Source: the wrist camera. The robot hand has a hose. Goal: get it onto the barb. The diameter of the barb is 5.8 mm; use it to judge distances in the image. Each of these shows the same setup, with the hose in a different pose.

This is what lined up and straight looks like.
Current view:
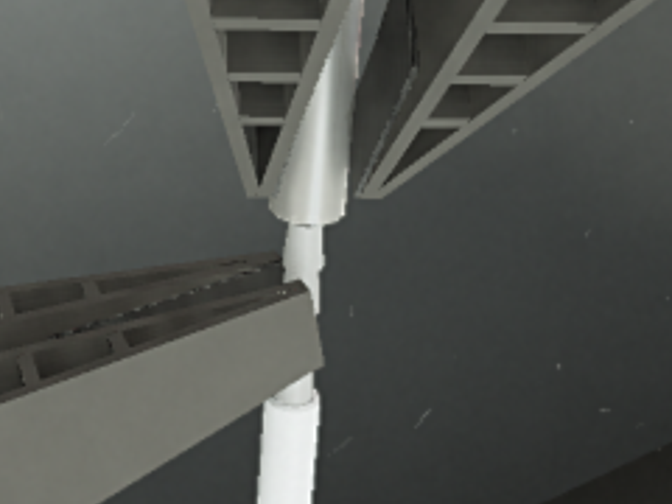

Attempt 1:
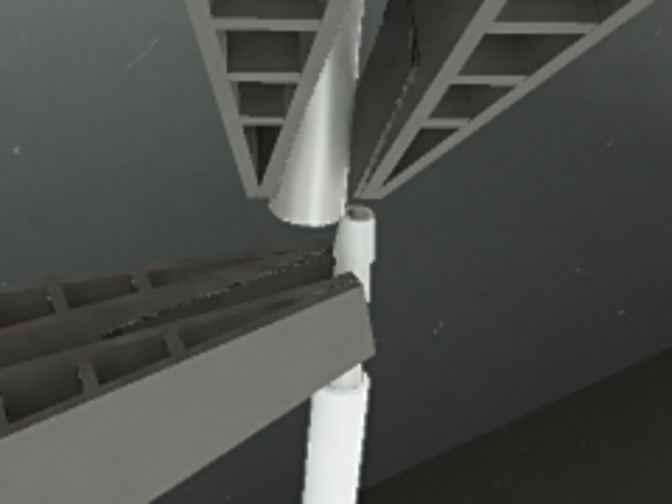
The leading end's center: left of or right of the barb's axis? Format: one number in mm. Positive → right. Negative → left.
-7

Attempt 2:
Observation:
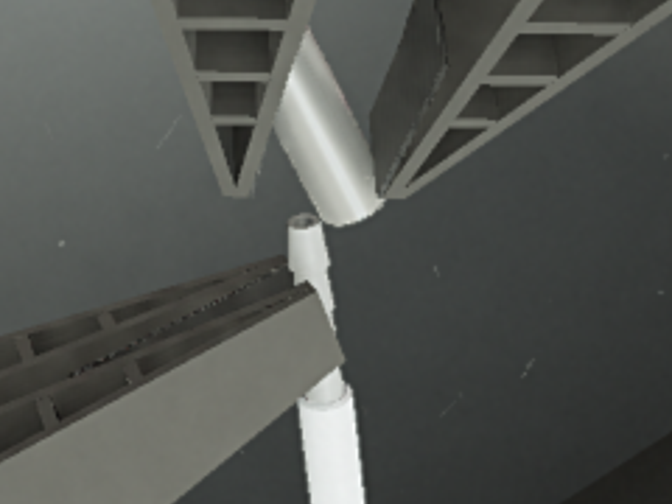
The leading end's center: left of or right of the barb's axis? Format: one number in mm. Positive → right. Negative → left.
7
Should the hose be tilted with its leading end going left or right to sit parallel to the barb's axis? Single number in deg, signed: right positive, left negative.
-18.9

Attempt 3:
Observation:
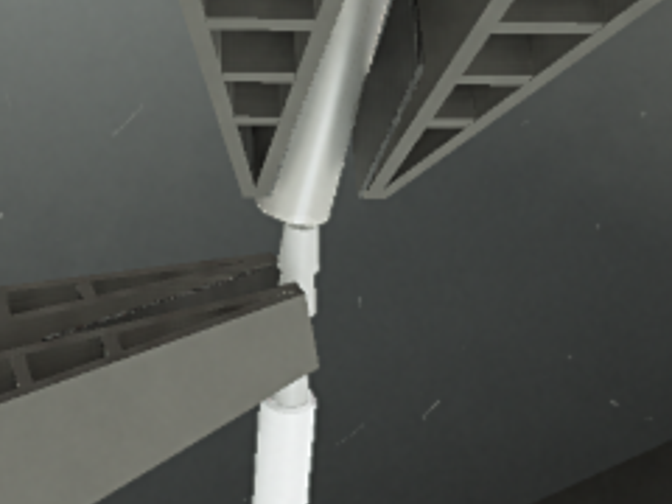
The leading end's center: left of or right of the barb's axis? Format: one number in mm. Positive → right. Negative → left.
-2
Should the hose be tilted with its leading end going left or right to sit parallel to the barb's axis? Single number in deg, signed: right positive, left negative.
9.7

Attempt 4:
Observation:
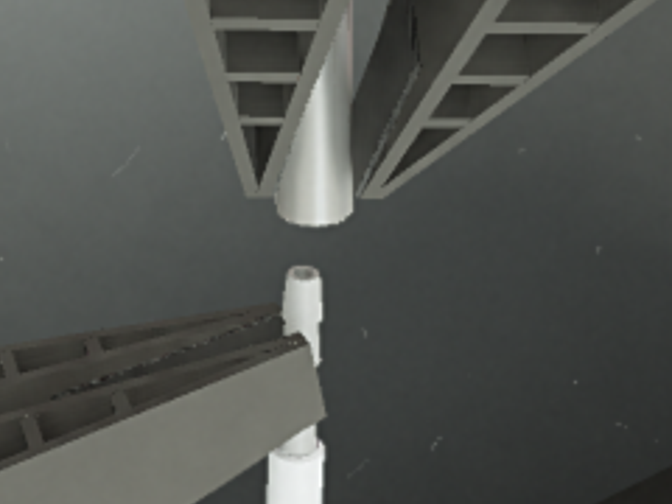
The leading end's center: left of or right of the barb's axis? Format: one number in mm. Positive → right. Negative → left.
1
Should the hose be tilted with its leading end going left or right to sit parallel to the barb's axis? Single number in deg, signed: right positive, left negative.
-3.2

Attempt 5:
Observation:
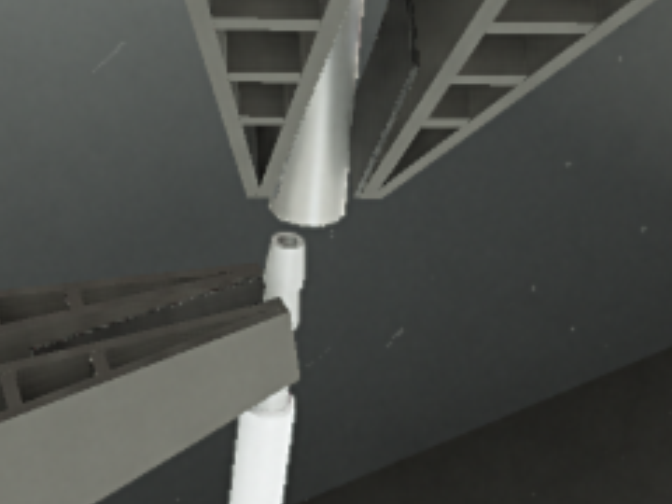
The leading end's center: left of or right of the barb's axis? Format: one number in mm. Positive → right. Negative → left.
2
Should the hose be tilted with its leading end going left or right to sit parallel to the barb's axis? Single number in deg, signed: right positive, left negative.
-2.7

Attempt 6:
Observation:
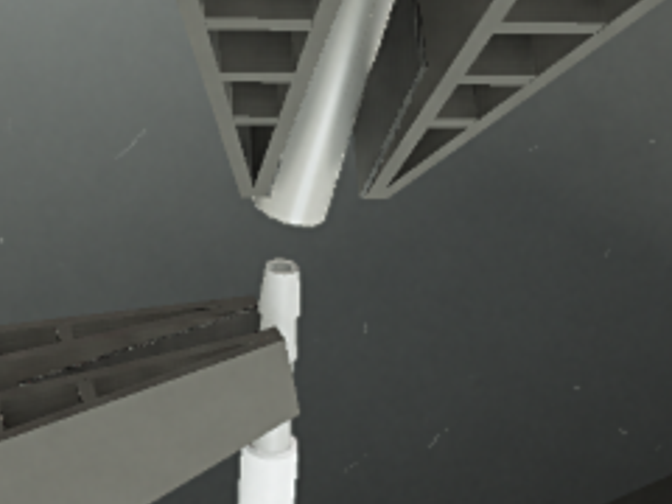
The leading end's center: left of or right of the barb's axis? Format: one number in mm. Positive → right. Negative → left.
0
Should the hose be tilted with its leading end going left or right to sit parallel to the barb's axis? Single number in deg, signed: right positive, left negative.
11.7

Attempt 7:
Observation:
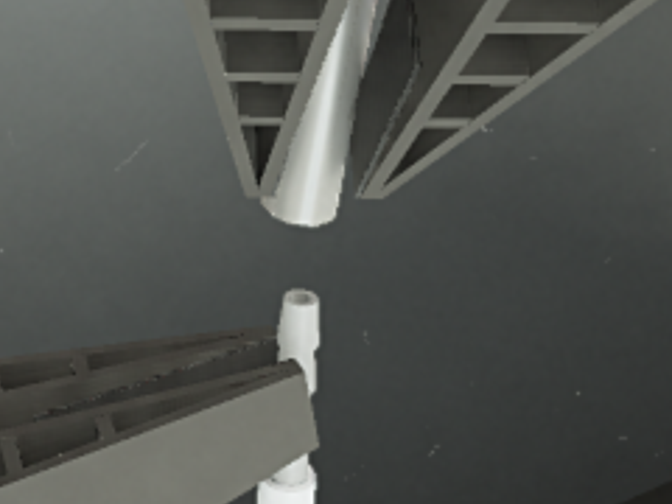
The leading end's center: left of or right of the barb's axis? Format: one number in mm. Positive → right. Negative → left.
-1
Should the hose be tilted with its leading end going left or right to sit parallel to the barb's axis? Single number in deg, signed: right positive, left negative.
5.1
